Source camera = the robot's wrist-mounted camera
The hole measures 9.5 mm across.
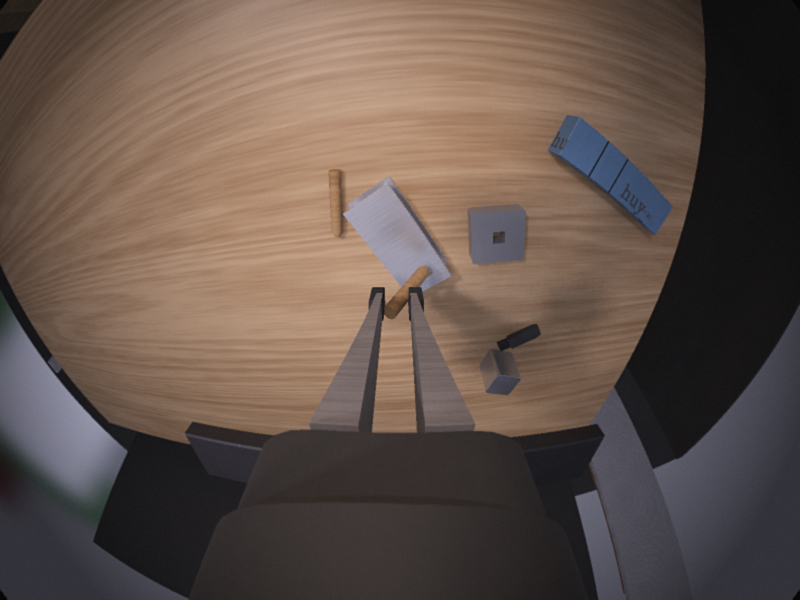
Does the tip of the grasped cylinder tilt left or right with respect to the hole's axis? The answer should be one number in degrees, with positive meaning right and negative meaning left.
27

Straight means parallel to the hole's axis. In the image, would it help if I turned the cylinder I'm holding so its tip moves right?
No

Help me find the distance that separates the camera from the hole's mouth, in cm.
23.8 cm

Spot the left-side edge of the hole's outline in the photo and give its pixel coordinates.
[420, 272]

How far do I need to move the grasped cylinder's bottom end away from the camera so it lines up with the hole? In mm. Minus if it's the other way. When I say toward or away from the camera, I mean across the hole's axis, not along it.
11.9

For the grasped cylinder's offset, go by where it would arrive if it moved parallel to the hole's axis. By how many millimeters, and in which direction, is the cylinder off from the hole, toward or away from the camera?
11.9 mm toward the camera

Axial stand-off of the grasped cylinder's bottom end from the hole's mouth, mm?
15.6 mm

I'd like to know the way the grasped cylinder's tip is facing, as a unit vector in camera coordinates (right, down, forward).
[0.45, -0.55, 0.70]

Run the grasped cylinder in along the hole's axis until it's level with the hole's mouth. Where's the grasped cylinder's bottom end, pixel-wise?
[424, 258]

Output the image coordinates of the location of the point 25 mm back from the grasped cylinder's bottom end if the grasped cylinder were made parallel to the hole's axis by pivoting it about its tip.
[428, 288]

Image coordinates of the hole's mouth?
[426, 271]
